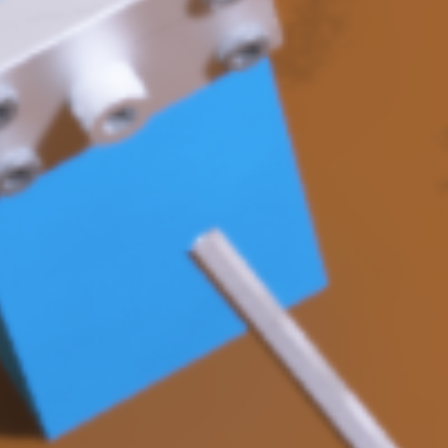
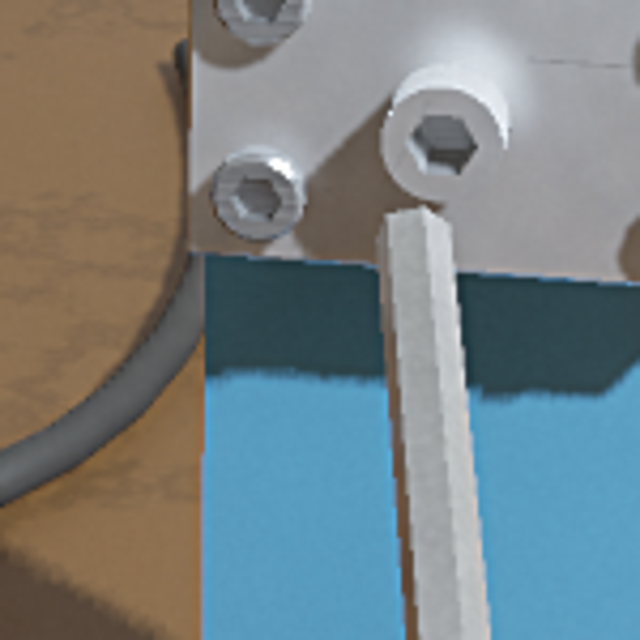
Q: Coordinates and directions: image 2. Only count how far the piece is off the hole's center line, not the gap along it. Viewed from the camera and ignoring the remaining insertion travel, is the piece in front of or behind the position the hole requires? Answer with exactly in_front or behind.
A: in_front
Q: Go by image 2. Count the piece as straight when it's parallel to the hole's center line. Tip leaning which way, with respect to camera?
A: Toward the camera.
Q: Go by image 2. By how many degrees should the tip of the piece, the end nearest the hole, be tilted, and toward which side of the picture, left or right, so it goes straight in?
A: 15° to the right
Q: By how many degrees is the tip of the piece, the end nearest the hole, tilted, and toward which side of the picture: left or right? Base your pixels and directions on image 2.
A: 15° to the left
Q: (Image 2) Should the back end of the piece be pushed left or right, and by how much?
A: Left, 15°
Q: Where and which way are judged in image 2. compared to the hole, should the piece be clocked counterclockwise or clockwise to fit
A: clockwise
